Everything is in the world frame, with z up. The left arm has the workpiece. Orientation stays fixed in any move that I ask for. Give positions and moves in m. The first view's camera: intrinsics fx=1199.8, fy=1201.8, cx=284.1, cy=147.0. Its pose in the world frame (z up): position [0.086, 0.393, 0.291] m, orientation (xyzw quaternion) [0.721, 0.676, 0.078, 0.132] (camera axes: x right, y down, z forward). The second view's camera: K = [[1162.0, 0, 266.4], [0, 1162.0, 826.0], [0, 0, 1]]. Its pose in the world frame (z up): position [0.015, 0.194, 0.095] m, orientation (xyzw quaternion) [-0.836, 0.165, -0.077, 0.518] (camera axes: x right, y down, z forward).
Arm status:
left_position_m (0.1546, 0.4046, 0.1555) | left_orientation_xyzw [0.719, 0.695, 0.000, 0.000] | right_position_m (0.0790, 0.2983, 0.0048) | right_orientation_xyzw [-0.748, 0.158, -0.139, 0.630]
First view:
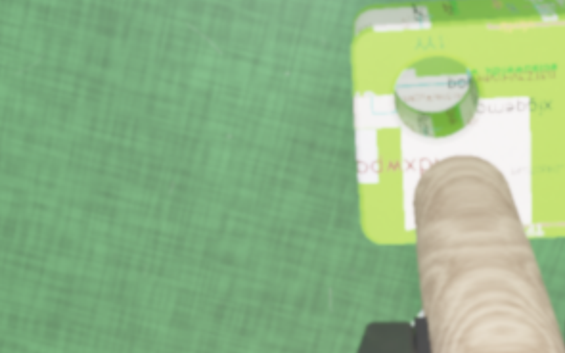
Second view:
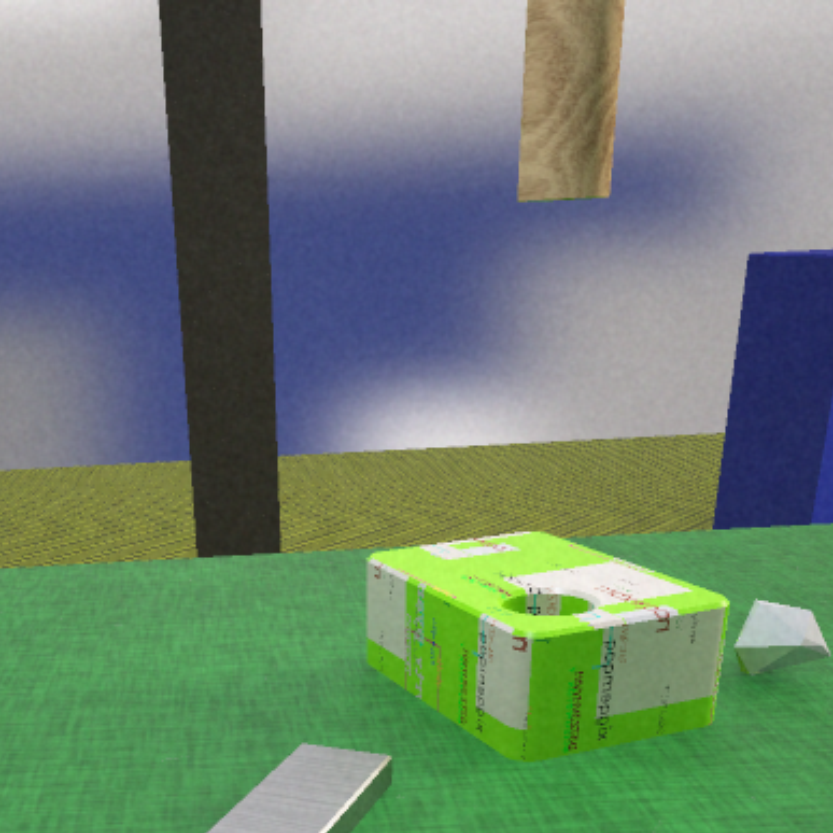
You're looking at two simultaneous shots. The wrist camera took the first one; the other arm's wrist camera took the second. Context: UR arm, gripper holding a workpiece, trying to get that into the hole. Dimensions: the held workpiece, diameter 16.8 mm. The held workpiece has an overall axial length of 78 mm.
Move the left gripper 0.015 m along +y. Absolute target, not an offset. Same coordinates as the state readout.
(0.1546, 0.4196, 0.1555)
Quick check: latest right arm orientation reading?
[-0.748, 0.158, -0.139, 0.630]
